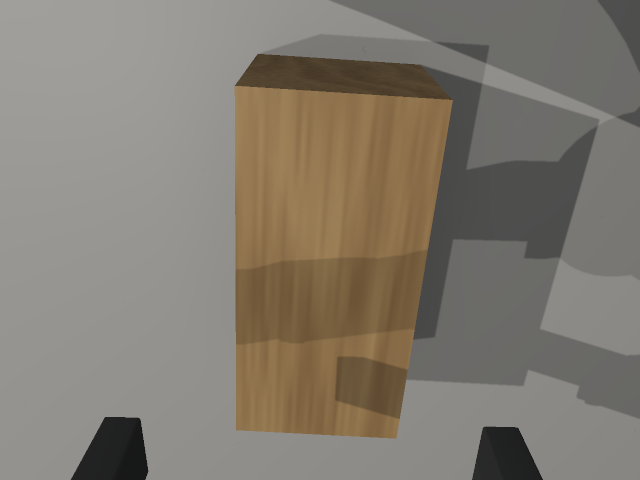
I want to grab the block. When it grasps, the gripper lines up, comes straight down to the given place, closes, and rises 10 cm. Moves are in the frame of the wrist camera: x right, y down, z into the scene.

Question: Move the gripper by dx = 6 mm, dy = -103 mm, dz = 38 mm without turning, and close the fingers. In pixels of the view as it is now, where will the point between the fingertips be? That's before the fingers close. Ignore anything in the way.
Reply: (332, 70)

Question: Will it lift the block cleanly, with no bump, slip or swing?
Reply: Yes
